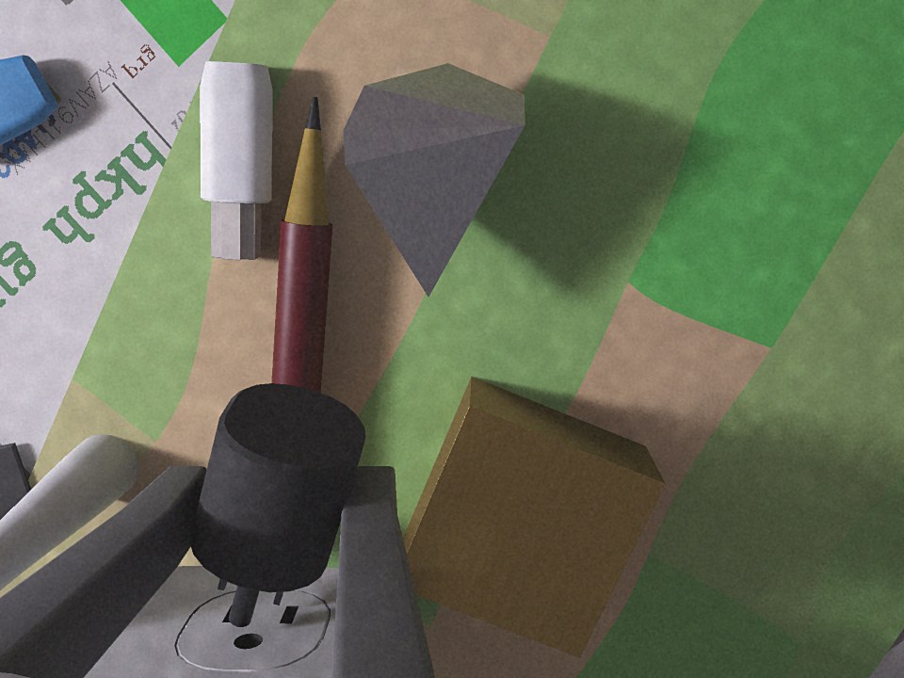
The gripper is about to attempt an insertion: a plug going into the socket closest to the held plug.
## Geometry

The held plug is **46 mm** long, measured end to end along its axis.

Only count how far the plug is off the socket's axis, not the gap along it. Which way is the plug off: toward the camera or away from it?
Away from the camera, 3.7 mm.
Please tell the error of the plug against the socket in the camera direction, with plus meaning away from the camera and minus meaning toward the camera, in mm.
+3.7 mm
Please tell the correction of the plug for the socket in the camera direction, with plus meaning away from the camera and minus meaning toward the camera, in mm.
-3.7 mm
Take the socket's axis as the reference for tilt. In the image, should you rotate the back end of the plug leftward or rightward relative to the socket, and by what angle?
Leftward, 14.9°
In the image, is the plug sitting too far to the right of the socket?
No
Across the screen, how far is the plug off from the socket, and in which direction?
1.7 mm to the left
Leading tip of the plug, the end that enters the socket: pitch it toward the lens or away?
Toward the lens
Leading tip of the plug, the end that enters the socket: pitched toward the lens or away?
Away
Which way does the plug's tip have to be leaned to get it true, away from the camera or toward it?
Toward
